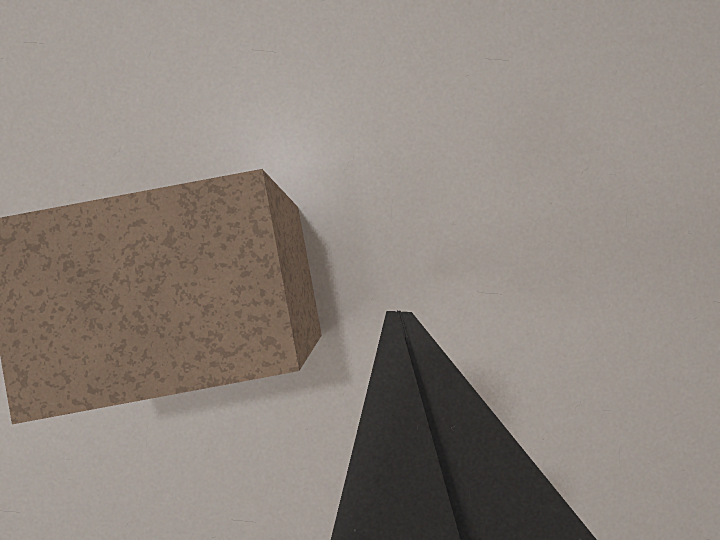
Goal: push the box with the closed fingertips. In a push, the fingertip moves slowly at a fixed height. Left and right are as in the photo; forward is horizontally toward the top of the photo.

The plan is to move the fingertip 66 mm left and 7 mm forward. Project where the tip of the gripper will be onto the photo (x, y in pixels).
[252, 305]

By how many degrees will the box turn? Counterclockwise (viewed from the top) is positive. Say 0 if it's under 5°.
0

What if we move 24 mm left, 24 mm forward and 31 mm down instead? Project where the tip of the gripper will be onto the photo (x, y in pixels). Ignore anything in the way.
[347, 270]

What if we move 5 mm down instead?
[396, 319]

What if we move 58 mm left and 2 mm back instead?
[271, 325]

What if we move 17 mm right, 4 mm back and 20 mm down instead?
[426, 322]
